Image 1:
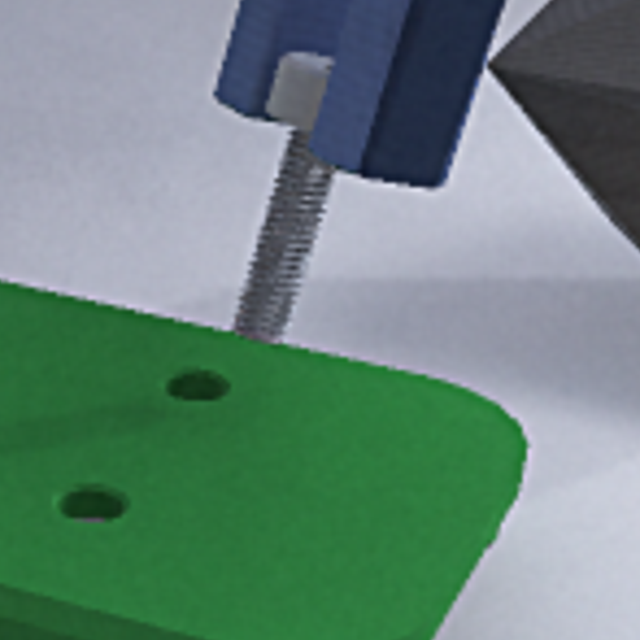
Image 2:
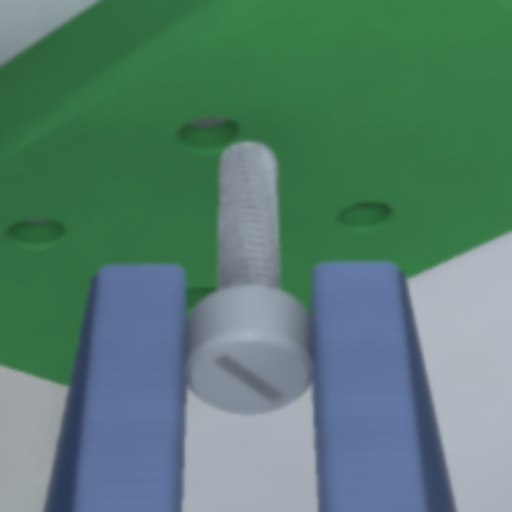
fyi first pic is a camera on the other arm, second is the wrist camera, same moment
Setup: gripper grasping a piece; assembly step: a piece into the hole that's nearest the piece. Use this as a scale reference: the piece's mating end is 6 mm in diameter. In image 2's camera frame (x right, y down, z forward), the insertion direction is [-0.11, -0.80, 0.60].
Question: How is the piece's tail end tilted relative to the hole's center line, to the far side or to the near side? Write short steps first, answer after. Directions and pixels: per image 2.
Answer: If it were straight, the piece would be seen about 58° from end-on
It's seen about 43° from end-on
Its tail end leans 58 - 43 = 15° to the near side, so its tip points to the far side
So: Near side
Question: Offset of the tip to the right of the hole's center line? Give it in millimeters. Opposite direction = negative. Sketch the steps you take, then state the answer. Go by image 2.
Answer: Tip at x=248, y=161, hole at x=209, y=136
Gap along the axis ≈ 6.5 mm
Pushed straight in, it lands at x=242, y=109
Its miss has a component of 35.5 px right
Scale that way ≈ 9.32 px/mm
Offset = 35.5 / 9.32 = 3.8 mm
So: 3.8
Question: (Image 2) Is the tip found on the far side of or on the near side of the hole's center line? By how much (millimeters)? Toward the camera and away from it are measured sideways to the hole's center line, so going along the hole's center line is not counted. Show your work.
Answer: Image 2: tip at x=248, y=161, hole at x=209, y=136
Image 1: tip at x=257, y=336, hole at x=194, y=384
Let g be the gap along the axis, d the offset away from image 2's camera, and s the offset to the right in image 2
s ≈ 3.8 mm
In image 2 it looks 2.9 mm out along the axis: 0.84 g + 0.54 d - 0.01 s = 2.9
In image 1 it looks 5.9 mm across the axis (right is positive): -0.85 d + 0.53 s = 5.9
Solving: g = 6.4 mm, d = -4.6 mm
So: Near side, 4.6 mm
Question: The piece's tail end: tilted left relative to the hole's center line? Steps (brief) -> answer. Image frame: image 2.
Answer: Tip at x=248, y=161
20 mm back along its center line: x=249, y=310
If it were straight, that would be at x=266, y=340
The difference has a component of 14.5 px left
At about 10.7 px/mm, that's 14.5 / 10.7 = 1.4 mm
Its tail end leans asin(1.4 / 20) = 4° that way, so its tip points right
So: Yes
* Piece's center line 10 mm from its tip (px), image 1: x=285, y=242
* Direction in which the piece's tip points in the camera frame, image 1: [-0.23, 0.88, 0.41]
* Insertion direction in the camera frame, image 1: [-0.02, 0.82, 0.57]
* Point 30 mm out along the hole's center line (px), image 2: x=231, y=399
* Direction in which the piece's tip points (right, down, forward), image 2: [-0.03, -0.61, 0.79]
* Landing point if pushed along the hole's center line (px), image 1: x=251, y=392
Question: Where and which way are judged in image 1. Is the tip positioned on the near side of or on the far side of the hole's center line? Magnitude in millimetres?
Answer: Near side, 0.7 mm
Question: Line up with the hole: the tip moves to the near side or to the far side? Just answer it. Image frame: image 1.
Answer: Far side
